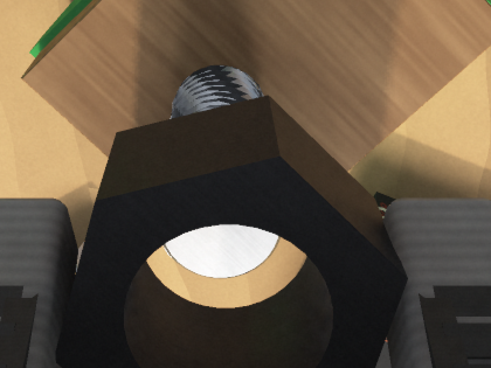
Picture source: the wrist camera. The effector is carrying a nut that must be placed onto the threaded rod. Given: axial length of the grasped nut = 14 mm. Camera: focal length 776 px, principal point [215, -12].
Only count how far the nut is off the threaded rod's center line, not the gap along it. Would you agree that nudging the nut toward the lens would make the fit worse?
Yes

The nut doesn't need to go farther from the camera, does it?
Yes, it does.

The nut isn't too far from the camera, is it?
No, it isn't.
